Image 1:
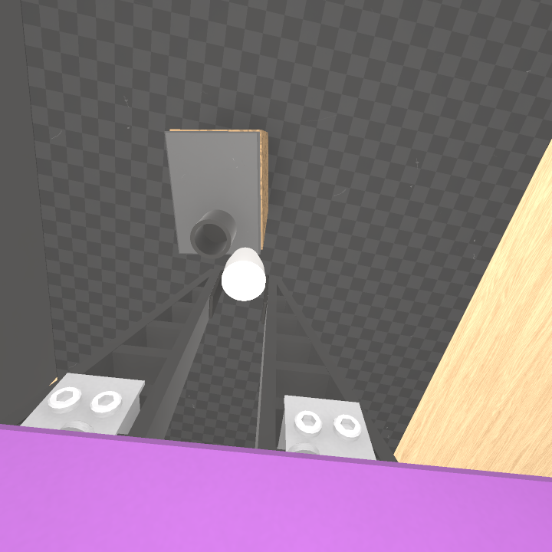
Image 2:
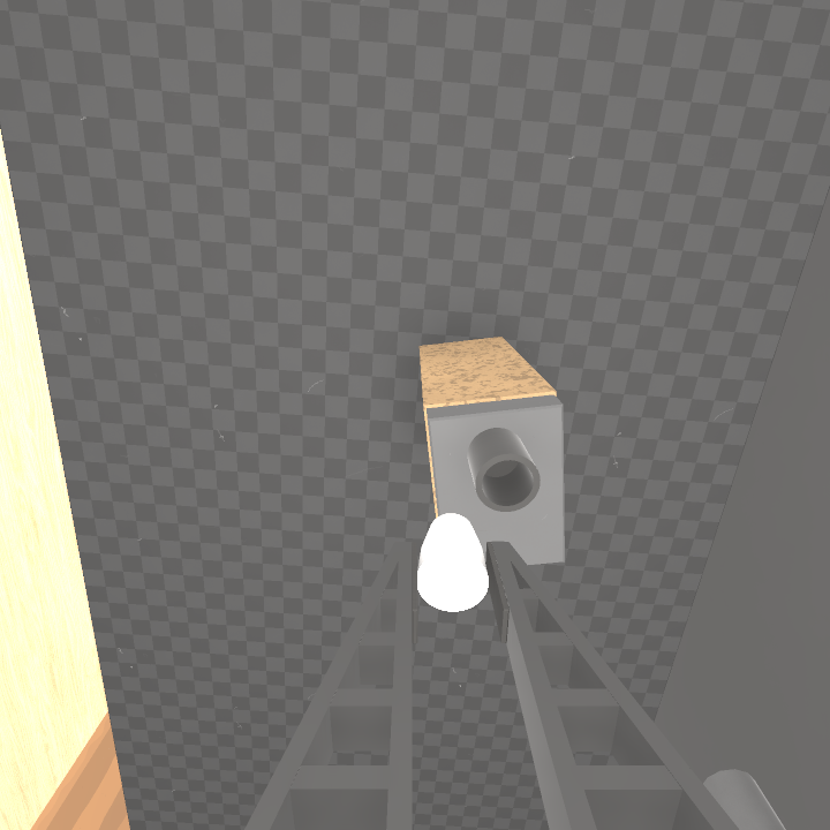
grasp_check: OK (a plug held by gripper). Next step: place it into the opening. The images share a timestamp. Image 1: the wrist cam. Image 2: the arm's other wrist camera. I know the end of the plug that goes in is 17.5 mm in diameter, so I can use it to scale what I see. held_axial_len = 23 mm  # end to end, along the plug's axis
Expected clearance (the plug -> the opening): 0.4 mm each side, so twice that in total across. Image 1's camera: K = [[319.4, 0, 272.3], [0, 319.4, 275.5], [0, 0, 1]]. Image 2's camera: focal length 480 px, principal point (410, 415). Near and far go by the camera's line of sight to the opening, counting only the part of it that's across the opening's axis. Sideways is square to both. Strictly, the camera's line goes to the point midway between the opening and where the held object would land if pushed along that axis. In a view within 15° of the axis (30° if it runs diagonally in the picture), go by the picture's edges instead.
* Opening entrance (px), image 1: (210, 239)
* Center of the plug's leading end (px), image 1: (245, 260)
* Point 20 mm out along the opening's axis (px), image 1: (203, 251)
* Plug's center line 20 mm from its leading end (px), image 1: (244, 278)
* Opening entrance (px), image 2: (507, 483)
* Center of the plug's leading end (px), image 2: (451, 532)
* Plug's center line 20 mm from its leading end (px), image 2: (452, 574)
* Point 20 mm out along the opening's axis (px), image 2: (519, 512)
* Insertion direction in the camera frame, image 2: [0.00, -0.33, 0.94]
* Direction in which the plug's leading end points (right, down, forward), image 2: [0.07, -0.31, 0.95]
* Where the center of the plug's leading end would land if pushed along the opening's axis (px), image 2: (445, 486)
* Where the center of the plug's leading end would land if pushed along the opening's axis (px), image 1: (250, 242)

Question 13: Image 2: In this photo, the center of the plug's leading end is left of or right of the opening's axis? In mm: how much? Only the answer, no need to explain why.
Left, 21.9 mm

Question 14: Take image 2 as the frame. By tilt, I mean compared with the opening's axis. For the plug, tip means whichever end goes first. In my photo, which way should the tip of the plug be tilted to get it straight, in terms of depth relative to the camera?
Toward the camera

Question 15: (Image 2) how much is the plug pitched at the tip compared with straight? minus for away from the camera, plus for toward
-2°
